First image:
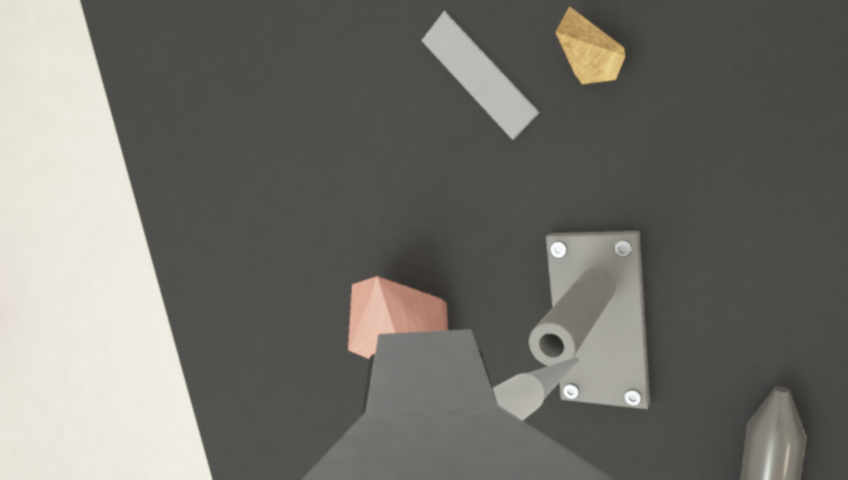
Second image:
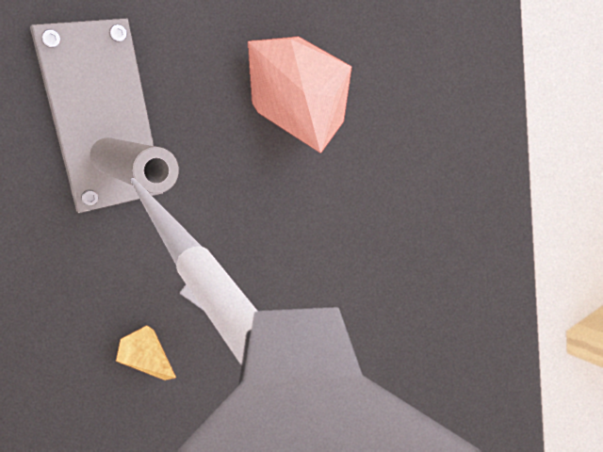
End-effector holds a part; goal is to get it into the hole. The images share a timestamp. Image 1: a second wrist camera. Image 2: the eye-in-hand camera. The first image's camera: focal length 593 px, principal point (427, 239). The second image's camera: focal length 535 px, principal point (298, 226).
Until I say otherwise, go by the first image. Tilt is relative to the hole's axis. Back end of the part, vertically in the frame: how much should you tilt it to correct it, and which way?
15°, down
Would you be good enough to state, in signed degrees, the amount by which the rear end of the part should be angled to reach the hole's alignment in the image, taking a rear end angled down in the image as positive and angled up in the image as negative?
+15°
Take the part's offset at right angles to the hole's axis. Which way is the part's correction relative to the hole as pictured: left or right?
Left
